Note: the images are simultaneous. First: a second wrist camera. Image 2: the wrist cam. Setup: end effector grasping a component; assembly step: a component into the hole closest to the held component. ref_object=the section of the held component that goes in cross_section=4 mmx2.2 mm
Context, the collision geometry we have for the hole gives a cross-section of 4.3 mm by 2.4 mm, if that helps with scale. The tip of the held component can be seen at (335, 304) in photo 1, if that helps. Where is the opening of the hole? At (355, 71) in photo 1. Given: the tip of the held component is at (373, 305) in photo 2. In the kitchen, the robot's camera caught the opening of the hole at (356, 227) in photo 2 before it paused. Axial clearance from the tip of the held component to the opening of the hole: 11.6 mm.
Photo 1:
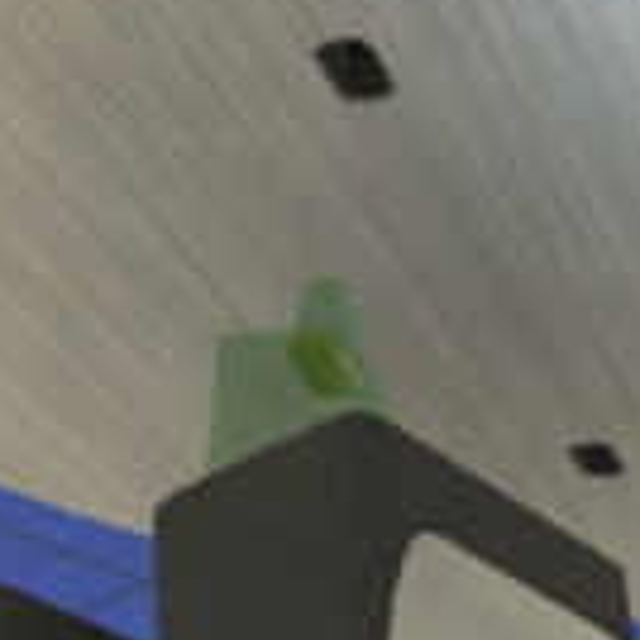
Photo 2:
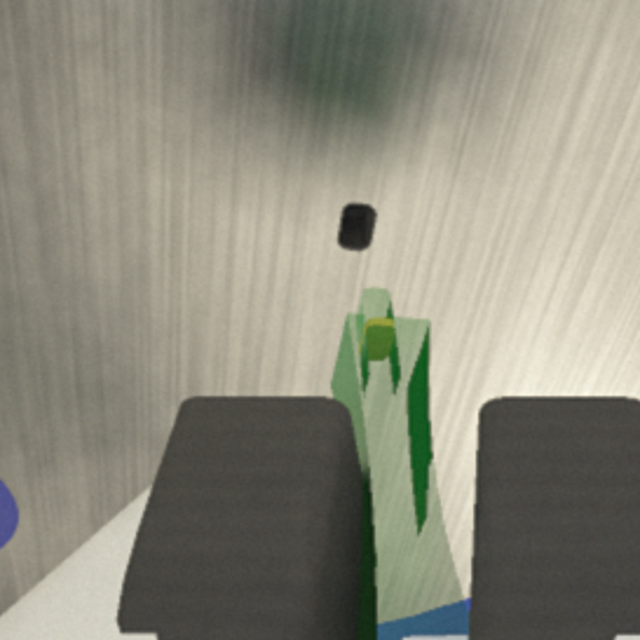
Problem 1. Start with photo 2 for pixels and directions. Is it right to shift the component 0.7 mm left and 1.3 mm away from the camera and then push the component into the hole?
Not yet. Tilt the component's back end 8° toward the camera, pivoting on its tip. Then make that move, and guide it straight in.
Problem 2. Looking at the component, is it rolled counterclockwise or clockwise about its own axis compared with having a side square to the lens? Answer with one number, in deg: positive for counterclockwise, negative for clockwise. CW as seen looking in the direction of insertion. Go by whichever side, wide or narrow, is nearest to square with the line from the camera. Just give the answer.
-14
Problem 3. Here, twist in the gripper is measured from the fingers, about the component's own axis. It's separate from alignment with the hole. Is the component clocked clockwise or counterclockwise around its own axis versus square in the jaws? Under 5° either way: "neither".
Clockwise
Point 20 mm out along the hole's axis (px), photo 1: (310, 456)
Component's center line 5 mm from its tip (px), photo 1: (314, 394)
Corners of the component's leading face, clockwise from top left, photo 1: (296, 277), (342, 272), (374, 329), (329, 334)
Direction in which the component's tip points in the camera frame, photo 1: [0.25, -0.83, 0.50]
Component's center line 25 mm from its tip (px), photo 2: (407, 614)
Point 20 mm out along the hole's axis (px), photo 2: (373, 399)
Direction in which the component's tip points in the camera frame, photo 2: [-0.16, -0.85, 0.50]
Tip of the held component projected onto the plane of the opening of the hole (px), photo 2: (363, 213)
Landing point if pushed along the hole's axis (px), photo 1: (360, 91)
